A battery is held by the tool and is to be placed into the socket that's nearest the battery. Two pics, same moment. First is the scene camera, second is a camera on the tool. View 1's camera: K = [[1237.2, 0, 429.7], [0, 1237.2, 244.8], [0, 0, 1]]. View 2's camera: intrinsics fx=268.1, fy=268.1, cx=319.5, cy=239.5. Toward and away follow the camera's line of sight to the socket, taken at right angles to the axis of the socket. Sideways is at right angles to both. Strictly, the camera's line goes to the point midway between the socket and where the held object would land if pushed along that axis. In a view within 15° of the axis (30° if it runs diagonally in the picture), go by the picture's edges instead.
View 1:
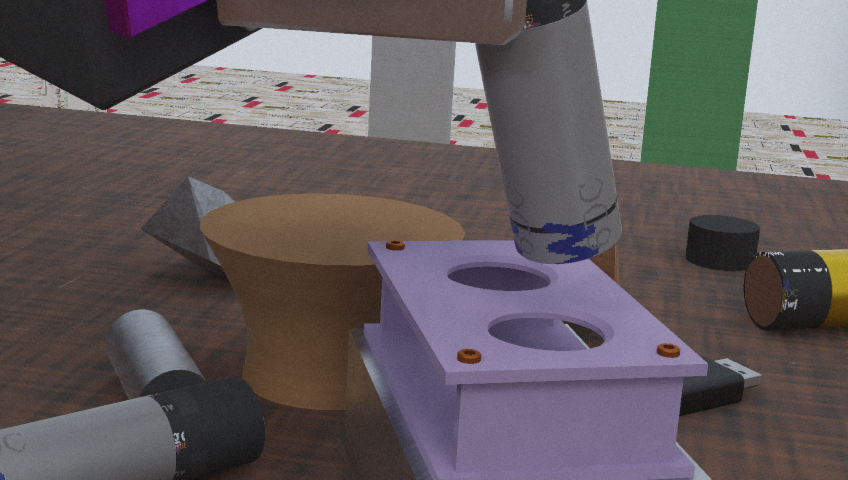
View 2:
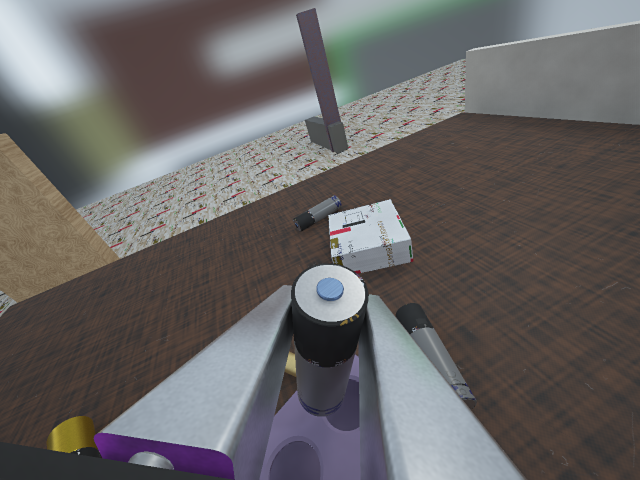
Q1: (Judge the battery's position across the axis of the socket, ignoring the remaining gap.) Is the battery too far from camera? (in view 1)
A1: Yes
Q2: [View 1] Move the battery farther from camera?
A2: No
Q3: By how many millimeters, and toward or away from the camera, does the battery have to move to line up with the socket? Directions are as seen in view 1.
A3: 7.4 mm toward the camera.
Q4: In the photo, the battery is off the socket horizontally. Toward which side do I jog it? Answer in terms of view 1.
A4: The left side
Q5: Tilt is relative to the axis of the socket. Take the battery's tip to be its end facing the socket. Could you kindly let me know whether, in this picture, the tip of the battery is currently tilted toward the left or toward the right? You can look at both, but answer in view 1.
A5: The tip is tilted toward the right.
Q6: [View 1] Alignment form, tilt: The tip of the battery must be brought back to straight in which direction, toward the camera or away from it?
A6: The tip must be brought back 13° toward the camera.
